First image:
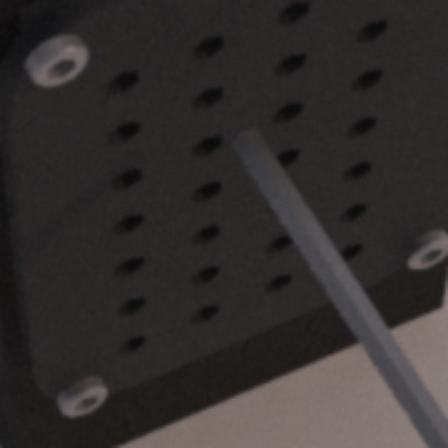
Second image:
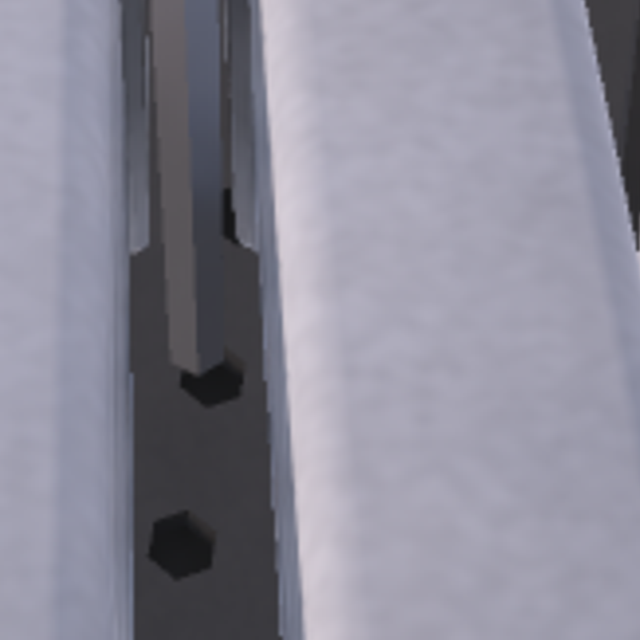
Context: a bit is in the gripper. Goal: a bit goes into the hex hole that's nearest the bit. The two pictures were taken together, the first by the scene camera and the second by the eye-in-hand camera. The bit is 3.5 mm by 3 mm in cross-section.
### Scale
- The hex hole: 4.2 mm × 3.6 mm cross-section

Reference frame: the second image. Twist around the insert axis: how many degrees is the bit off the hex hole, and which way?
12°, counterclockwise

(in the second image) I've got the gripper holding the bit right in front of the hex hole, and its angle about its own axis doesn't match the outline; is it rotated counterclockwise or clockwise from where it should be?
It's rotated 12° counterclockwise from where it should be.

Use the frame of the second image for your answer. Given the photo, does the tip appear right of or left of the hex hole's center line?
left

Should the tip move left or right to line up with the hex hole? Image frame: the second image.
right

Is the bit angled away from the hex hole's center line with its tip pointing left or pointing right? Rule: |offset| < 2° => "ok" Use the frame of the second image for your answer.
right

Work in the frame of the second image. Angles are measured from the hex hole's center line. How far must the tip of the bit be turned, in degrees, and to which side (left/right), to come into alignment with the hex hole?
4 degrees, left

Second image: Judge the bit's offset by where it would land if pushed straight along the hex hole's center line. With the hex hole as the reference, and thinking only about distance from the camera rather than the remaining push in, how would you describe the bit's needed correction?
Further from the camera

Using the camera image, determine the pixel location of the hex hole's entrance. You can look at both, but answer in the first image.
(207, 98)

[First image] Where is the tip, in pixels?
(243, 136)

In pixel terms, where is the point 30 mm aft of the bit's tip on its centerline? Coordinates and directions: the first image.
(393, 366)

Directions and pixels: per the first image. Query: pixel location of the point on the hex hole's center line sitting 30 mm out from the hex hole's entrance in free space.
(337, 332)

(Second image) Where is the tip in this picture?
(197, 347)

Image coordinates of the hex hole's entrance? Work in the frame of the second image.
(212, 374)

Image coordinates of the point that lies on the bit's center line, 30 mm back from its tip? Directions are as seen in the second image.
(188, 118)

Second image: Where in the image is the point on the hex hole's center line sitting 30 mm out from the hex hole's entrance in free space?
(246, 165)

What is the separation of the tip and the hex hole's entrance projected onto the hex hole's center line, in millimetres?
6 mm

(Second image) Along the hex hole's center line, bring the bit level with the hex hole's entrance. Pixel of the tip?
(191, 385)

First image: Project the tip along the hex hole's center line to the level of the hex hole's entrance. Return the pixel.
(217, 90)
